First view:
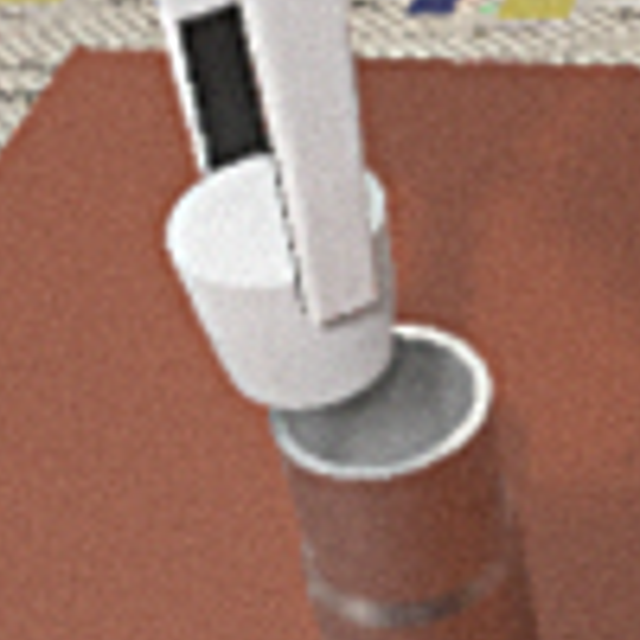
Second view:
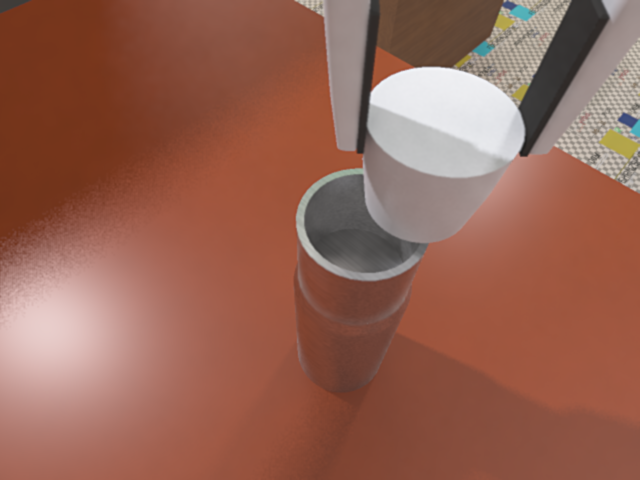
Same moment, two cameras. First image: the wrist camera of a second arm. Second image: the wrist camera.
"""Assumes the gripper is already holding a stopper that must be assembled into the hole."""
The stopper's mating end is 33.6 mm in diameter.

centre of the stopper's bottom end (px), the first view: [312, 350]
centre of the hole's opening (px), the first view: [379, 398]
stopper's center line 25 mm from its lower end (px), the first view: [282, 239]
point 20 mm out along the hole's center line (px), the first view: [360, 311]
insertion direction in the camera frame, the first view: [0.06, 0.73, 0.68]
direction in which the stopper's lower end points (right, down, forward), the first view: [0.07, 0.73, 0.68]
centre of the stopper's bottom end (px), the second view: [417, 199]
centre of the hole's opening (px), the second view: [363, 220]
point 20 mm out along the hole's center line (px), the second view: [372, 173]
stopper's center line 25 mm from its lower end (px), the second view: [438, 133]
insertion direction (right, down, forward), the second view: [-0.02, 0.53, 0.85]
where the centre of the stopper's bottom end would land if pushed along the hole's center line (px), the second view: [414, 206]
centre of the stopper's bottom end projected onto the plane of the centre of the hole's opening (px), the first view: [315, 364]
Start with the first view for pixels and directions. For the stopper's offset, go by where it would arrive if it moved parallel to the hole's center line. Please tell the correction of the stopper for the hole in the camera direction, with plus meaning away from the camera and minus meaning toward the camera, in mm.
-12.6 mm
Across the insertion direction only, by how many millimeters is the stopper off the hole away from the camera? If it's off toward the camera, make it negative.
+12.6 mm
